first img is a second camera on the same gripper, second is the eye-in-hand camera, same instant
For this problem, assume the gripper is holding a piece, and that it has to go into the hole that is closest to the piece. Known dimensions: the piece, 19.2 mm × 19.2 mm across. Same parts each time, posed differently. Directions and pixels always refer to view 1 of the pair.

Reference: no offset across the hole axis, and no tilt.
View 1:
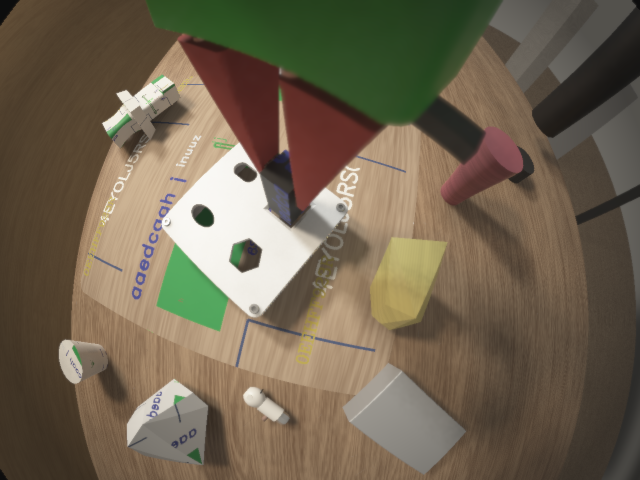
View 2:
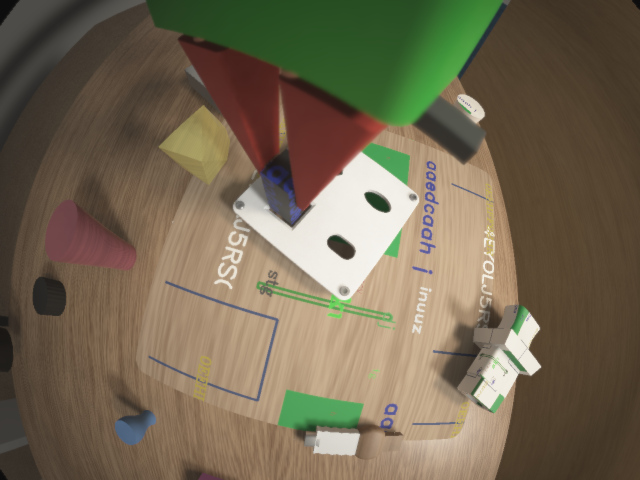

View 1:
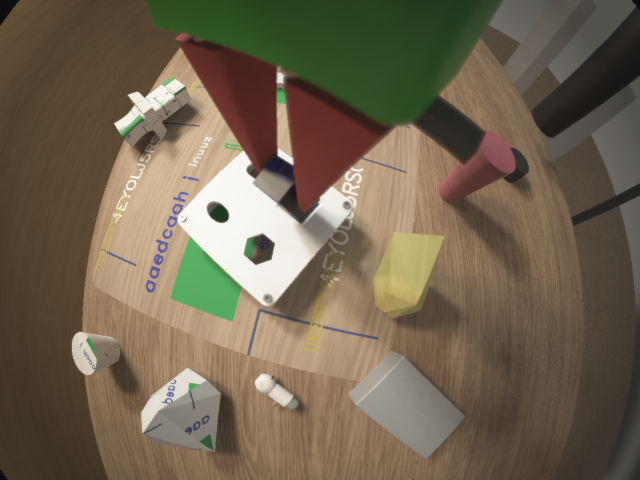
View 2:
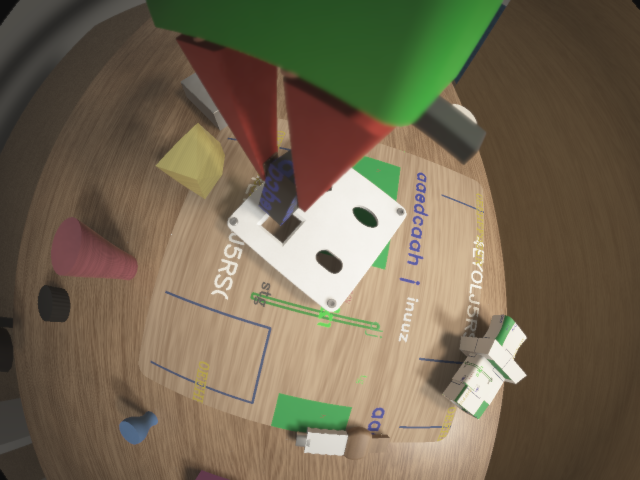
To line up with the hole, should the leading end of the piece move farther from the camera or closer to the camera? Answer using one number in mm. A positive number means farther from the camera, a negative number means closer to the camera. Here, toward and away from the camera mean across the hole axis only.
5.6
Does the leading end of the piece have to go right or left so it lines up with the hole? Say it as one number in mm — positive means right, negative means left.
-0.5
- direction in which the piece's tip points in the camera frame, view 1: [0.18, 0.13, 0.98]
